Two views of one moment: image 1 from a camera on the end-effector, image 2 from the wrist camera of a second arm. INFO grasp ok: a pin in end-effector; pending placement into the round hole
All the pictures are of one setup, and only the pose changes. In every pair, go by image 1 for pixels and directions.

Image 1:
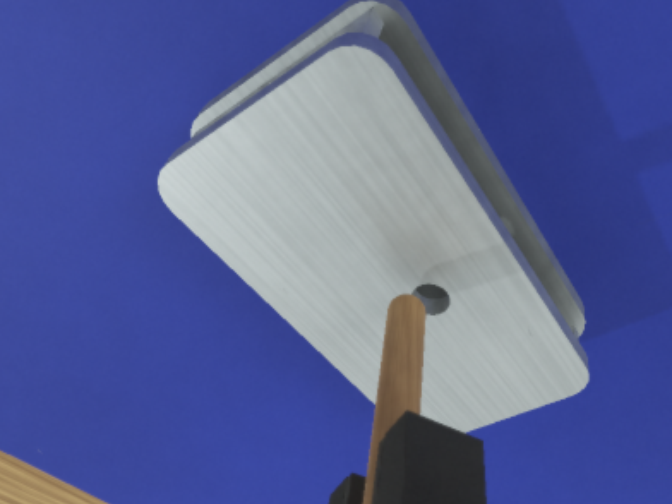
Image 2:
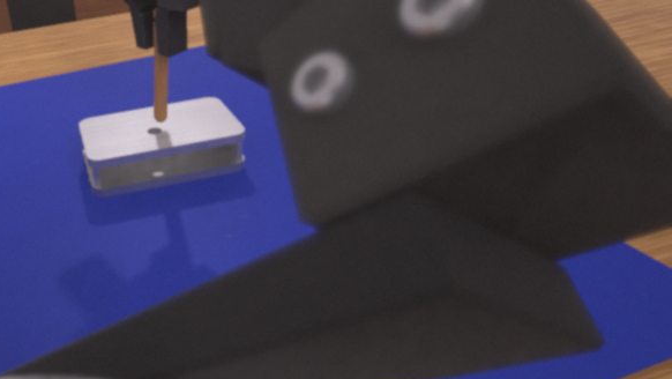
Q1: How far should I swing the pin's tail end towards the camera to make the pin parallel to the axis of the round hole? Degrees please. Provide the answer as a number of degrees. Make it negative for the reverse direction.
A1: -7
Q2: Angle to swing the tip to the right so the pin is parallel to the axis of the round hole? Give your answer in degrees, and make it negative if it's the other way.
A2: 3
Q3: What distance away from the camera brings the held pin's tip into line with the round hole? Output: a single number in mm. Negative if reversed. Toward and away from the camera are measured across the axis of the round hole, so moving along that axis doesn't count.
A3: 1.7
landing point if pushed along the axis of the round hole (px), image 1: [410, 289]

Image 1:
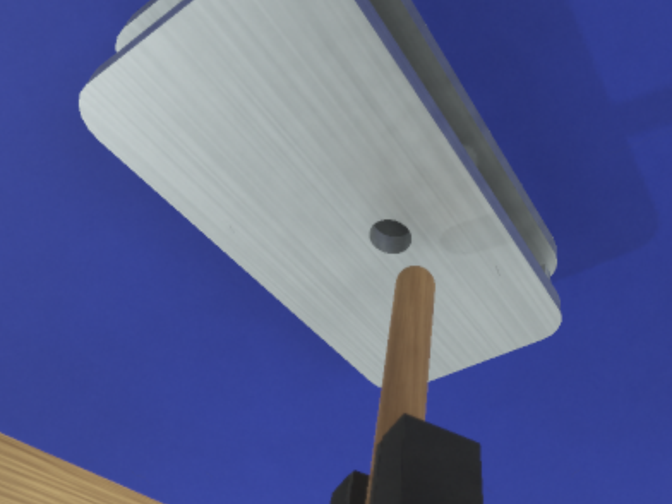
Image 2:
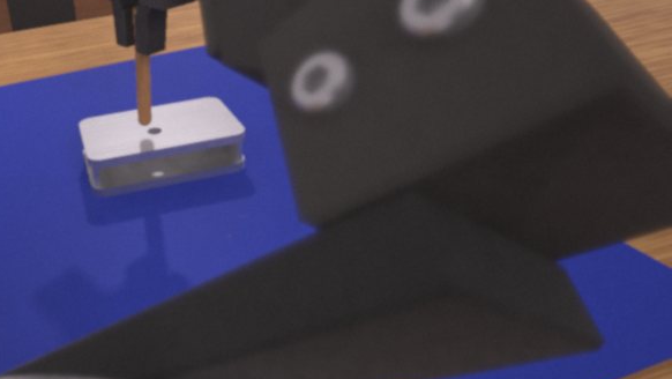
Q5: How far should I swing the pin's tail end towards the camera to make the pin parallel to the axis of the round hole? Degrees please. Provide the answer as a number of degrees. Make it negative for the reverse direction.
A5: -3
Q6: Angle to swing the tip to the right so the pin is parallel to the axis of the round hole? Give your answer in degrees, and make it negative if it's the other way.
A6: 0
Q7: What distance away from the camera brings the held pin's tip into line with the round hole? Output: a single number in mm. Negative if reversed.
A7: -2.5
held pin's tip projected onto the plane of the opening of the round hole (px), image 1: [418, 251]

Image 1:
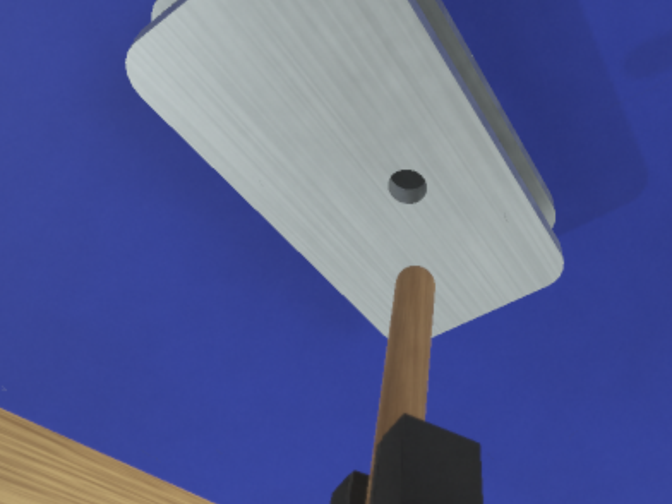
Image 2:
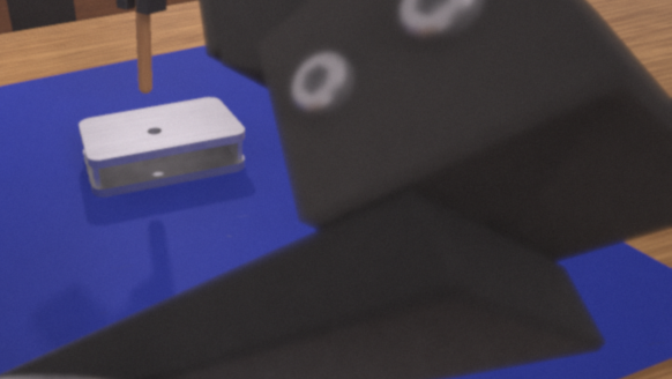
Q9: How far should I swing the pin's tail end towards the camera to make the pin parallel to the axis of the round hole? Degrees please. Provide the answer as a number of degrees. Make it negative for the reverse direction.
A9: -2
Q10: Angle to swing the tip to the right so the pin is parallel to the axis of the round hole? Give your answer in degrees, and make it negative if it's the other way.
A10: -3
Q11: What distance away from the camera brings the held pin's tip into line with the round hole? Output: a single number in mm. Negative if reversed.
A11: -2.2
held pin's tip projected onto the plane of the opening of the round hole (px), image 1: [418, 197]
